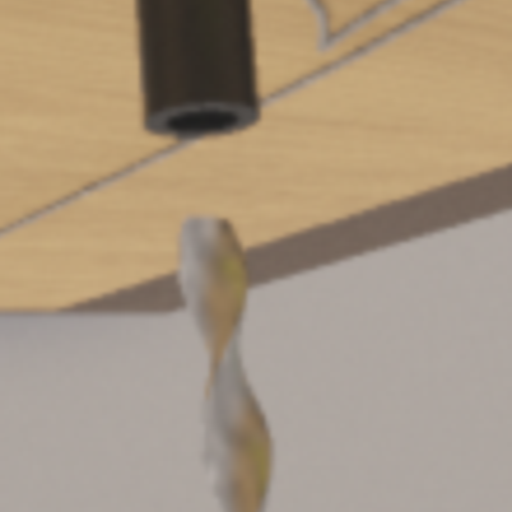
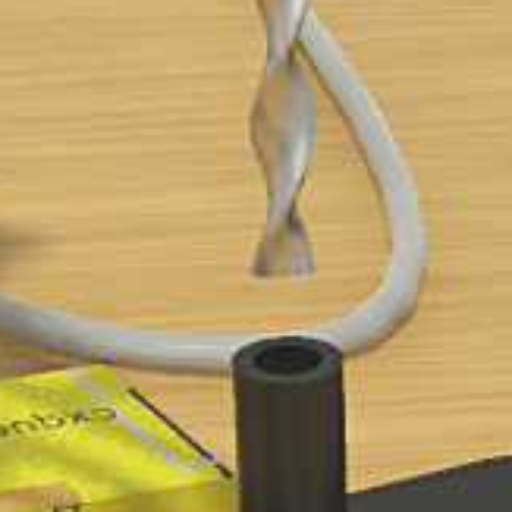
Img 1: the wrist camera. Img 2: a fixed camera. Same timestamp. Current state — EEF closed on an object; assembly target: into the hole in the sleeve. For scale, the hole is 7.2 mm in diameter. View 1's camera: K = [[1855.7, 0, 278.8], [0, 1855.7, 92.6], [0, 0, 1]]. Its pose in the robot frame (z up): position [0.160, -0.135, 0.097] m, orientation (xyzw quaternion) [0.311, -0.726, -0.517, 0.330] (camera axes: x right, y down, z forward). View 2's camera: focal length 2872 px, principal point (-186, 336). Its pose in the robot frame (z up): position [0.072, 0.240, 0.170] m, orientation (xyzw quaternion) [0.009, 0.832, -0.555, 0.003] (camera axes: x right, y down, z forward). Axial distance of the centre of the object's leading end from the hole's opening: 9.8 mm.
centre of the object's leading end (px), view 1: (207, 221)
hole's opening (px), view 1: (202, 121)
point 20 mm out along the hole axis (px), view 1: (217, 327)
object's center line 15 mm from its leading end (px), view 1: (227, 378)
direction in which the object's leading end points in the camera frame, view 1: [-0.14, -0.94, 0.30]
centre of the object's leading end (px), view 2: (283, 272)
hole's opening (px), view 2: (287, 359)
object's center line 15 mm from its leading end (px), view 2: (282, 131)
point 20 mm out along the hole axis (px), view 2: (280, 178)
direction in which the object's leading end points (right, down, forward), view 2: [0.07, 0.93, 0.37]
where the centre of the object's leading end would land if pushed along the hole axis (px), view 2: (286, 360)
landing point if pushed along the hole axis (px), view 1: (199, 121)
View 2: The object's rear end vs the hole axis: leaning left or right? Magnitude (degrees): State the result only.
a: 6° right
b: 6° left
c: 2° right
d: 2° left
c
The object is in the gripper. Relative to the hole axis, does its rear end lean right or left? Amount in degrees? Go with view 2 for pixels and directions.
2° right
